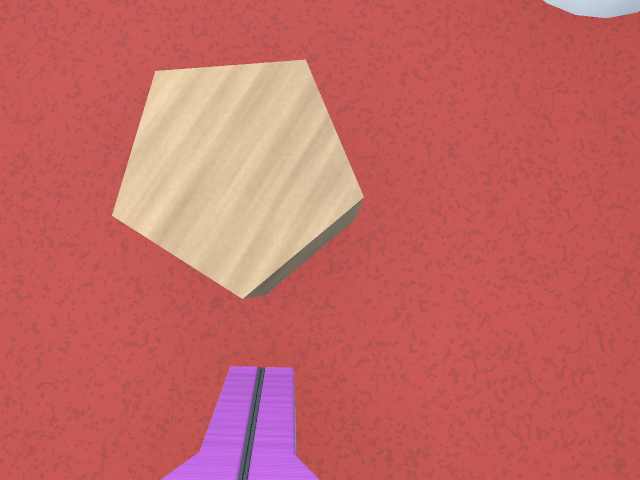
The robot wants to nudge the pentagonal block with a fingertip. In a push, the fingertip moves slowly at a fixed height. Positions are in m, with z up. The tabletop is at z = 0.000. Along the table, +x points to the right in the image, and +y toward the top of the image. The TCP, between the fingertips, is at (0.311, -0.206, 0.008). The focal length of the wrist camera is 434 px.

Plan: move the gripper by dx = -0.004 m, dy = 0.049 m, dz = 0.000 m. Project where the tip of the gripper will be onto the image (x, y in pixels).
(252, 203)

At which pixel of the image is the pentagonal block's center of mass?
(249, 184)

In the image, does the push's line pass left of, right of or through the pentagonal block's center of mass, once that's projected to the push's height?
Through it

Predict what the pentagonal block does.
It slides along with almost no turn.

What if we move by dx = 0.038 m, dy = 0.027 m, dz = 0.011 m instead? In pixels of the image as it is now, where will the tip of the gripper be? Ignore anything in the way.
(418, 284)
